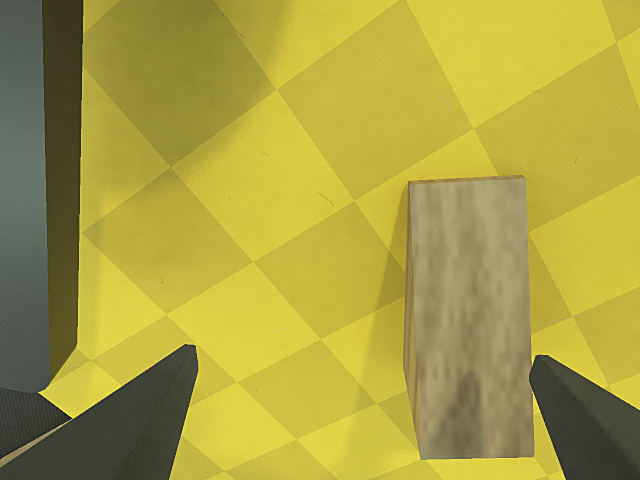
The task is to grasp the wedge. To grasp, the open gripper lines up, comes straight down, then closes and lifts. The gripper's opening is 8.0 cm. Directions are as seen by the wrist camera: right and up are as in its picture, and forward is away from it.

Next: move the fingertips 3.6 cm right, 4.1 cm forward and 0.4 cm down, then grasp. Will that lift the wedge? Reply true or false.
true

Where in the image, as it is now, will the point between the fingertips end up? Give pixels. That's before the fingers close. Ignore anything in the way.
[460, 340]

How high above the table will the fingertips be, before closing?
0.8 cm
